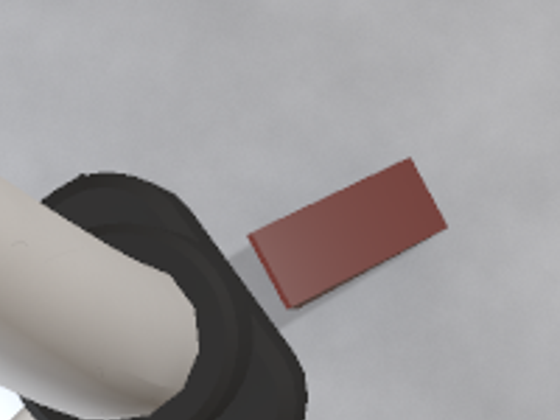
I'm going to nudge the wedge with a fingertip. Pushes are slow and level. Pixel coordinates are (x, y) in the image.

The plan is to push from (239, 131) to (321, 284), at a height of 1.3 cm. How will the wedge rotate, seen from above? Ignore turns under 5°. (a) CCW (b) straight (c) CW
a
